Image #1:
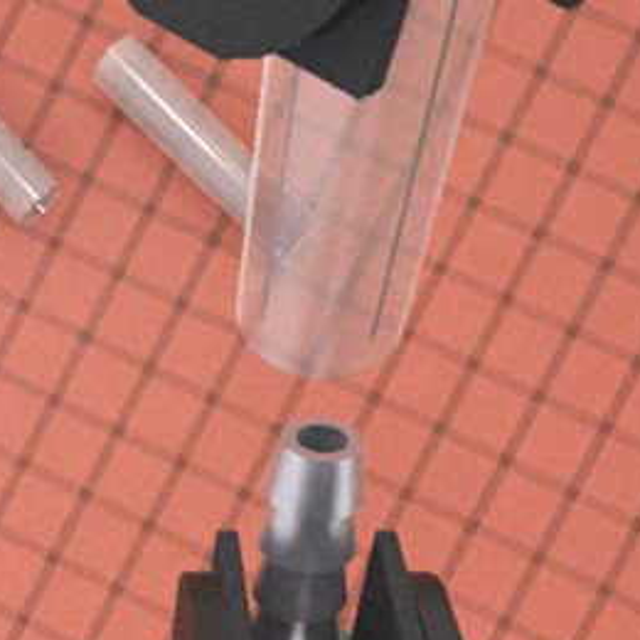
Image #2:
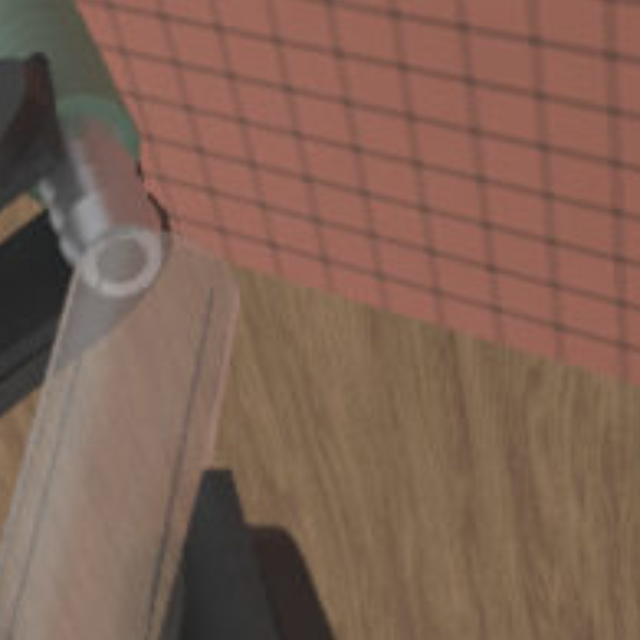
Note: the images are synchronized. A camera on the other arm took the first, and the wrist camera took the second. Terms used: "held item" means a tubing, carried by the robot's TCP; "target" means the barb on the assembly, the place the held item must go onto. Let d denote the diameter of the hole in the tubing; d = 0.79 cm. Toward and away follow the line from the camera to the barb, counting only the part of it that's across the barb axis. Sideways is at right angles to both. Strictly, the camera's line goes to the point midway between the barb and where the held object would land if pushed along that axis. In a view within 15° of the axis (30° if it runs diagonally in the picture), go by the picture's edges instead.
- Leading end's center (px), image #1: (319, 315)
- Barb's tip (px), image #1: (322, 438)
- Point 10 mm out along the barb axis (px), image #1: (341, 311)
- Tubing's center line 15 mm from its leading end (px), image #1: (352, 147)
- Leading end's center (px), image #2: (154, 293)
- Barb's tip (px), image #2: (121, 260)
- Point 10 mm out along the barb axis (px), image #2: (148, 326)
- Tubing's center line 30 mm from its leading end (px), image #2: (82, 617)
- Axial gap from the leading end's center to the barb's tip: 8.8 mm
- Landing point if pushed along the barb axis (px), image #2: (130, 237)
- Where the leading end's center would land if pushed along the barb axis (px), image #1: (304, 426)

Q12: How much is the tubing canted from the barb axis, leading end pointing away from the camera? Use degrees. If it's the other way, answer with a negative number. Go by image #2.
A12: -4

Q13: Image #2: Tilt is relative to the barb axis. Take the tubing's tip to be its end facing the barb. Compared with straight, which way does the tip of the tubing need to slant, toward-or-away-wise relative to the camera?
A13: Away from the camera

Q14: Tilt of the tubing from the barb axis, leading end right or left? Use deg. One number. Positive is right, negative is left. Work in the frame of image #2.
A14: 22

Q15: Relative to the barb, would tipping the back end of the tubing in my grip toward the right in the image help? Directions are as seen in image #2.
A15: Yes

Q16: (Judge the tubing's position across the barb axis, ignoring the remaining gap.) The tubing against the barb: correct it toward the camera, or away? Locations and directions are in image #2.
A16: away

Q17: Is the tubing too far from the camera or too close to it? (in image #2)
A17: Too close to the camera, by 1.5 mm.
